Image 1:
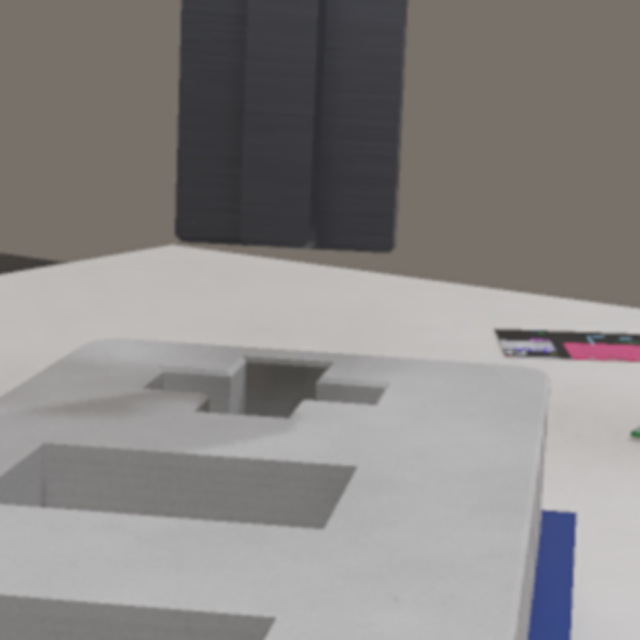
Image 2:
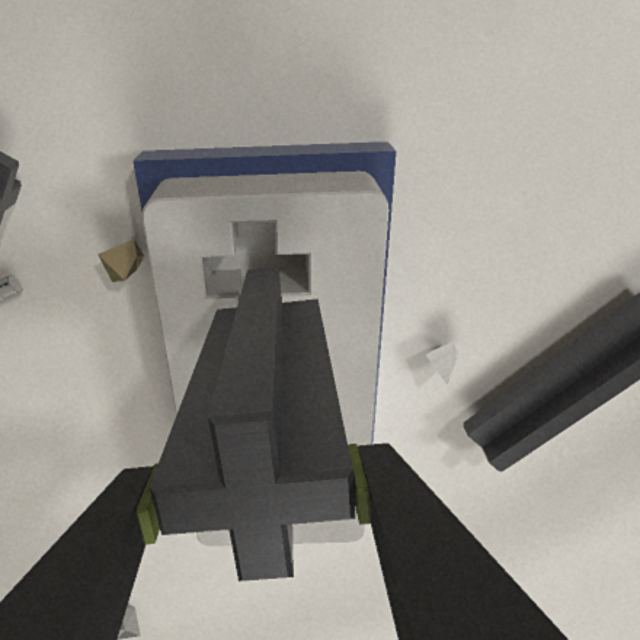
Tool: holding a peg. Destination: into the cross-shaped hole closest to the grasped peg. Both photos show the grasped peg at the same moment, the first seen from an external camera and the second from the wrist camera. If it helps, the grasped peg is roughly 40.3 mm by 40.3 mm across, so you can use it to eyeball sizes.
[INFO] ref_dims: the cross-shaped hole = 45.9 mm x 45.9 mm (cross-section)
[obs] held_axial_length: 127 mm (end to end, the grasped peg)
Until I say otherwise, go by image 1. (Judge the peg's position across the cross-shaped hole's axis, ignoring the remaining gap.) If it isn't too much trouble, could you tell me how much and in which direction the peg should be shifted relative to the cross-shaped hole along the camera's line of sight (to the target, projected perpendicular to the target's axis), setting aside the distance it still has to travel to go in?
7.4 mm away from the camera
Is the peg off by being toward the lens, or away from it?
Toward the lens, 7.4 mm.
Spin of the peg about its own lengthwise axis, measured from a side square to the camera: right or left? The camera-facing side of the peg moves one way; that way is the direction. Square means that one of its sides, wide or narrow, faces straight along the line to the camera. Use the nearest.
left
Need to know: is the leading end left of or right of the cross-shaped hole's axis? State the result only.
right
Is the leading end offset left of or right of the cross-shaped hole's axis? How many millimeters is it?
right, 4.0 mm
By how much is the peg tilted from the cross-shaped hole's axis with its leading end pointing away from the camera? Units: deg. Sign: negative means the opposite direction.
-8.8
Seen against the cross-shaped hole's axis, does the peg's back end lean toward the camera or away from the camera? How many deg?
away, 8.8°
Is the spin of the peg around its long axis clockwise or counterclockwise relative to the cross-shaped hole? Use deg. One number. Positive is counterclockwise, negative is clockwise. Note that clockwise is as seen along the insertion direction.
4.3
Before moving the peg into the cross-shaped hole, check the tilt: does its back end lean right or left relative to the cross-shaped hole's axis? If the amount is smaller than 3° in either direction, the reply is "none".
none
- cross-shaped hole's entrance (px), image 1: (264, 384)
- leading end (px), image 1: (287, 248)
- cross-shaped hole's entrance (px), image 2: (256, 276)
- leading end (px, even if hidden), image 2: (269, 317)
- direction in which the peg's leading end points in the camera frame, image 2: [0.00, -0.45, 0.90]
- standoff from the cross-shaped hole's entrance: 28.3 mm
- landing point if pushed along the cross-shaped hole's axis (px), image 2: (269, 289)
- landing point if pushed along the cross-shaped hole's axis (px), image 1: (284, 394)
